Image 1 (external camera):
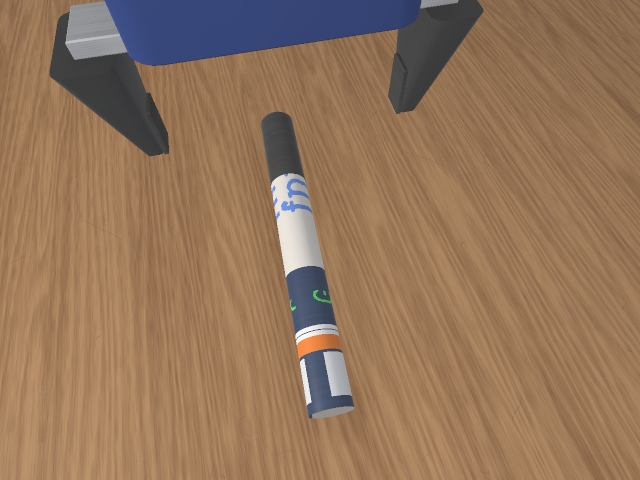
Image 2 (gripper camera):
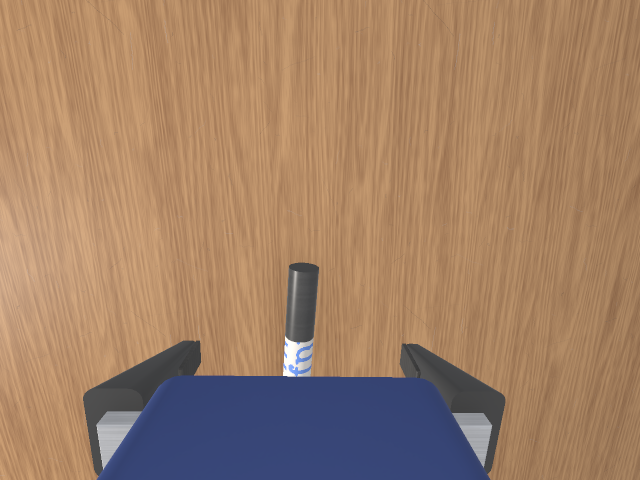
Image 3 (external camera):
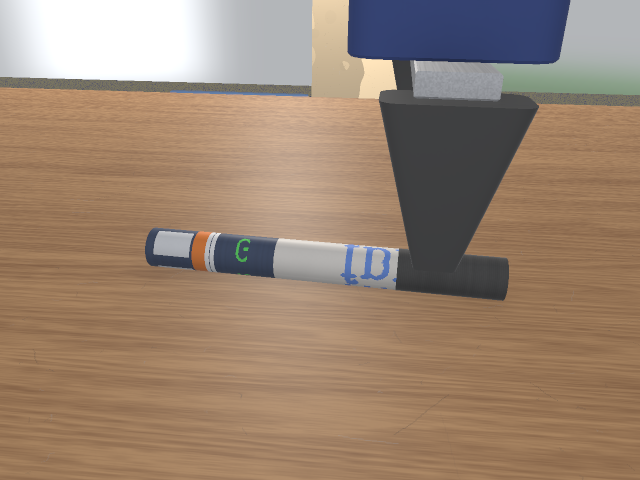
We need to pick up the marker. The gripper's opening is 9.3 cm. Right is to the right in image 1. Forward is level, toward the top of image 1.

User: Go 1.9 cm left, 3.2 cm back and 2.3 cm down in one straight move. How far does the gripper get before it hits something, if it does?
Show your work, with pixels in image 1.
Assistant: Path of the gripper's tip: (283, 124) to (240, 221)
Height above the table: 3.8 cm to 1.4 cm
Nothing is in the way.
Answer: All the way
